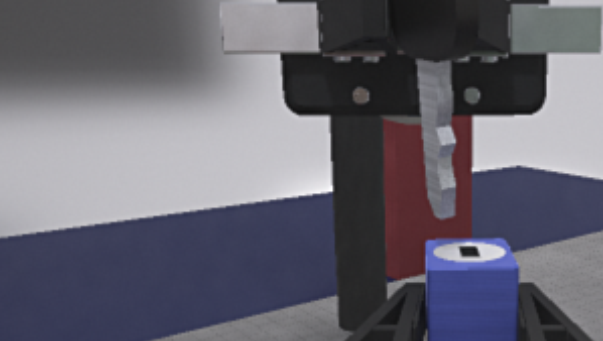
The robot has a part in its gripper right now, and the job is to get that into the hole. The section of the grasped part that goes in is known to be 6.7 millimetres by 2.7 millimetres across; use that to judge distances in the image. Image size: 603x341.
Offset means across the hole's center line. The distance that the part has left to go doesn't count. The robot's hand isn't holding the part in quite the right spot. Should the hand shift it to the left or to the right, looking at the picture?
It should shift it to the right.
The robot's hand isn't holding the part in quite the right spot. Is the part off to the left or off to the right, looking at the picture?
It's off to the left.
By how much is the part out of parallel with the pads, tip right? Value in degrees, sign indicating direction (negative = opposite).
4
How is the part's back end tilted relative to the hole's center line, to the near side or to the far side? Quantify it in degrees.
Near side, 7°
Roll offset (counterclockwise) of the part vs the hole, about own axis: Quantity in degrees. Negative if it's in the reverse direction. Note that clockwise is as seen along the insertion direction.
26
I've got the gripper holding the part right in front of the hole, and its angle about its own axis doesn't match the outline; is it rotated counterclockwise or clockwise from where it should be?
It's rotated 26° counterclockwise from where it should be.
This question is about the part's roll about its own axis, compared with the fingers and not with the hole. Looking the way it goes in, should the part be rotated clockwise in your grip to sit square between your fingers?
Yes
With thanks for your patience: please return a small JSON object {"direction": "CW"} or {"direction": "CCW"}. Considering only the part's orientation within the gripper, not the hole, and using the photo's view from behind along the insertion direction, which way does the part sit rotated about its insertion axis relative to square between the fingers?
{"direction": "CCW"}
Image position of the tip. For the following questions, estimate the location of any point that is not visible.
(445, 215)
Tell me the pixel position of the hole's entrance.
(469, 251)
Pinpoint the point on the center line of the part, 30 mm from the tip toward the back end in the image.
(431, 32)
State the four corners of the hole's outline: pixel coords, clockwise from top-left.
(458, 246), (476, 246), (480, 257), (461, 257)
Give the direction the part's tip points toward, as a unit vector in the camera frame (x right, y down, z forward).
[0.05, 0.92, 0.39]
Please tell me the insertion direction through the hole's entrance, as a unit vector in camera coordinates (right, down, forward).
[0.00, 0.96, 0.28]
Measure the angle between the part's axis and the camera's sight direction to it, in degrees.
71°
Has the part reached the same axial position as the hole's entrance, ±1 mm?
No
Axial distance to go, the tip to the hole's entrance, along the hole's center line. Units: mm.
6.7 mm
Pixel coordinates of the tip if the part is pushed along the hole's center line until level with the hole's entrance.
(445, 254)
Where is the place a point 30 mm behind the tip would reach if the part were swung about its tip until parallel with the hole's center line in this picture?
(443, 31)
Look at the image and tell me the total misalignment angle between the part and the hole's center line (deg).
8°
